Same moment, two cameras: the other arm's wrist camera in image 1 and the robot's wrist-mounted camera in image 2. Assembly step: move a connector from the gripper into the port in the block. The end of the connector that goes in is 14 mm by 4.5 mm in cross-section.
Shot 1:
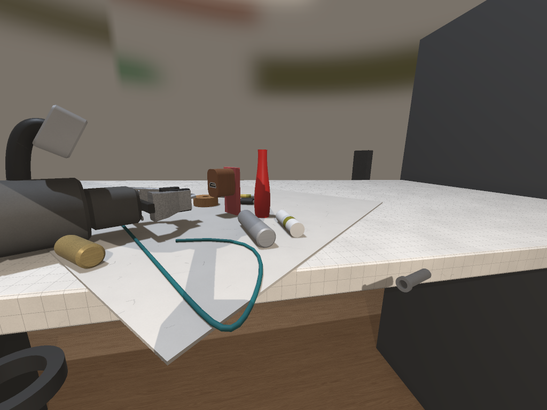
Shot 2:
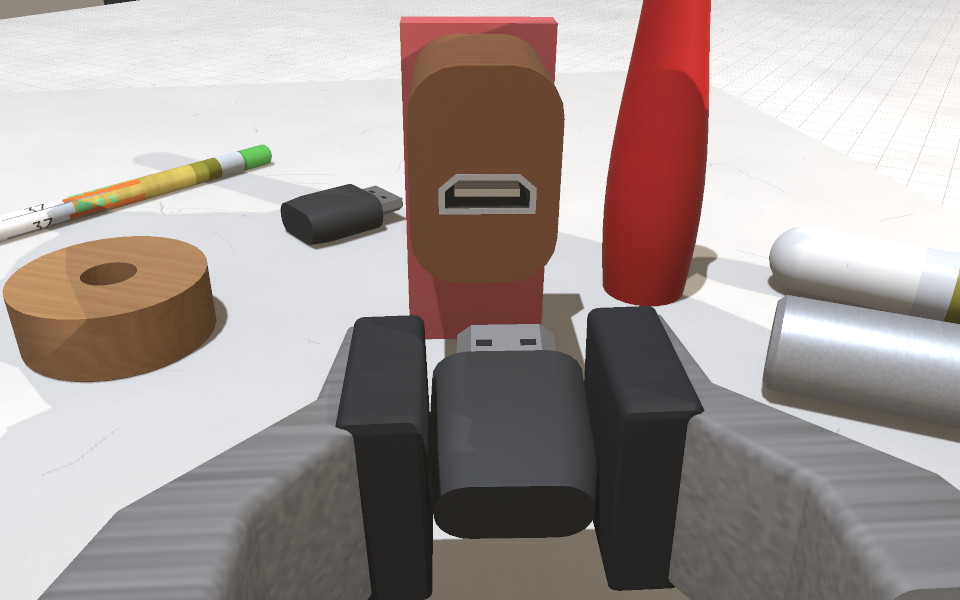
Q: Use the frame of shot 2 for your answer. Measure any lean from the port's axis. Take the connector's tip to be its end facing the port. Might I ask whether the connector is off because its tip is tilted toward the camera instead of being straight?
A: Yes

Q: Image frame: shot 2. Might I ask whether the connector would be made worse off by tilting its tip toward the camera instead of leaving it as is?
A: Yes

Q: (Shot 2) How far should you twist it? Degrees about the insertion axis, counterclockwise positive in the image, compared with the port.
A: -2

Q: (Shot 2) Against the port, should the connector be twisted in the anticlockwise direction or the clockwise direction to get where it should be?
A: clockwise

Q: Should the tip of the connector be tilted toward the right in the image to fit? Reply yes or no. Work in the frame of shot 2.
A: no

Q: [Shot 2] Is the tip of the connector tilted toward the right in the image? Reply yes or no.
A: yes

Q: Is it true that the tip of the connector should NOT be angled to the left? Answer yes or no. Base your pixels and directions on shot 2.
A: no

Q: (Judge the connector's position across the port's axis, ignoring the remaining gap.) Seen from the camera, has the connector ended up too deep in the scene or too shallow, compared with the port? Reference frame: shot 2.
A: Too deep

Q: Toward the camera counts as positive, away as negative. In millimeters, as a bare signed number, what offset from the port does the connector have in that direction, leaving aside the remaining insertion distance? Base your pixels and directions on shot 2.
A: -11.1
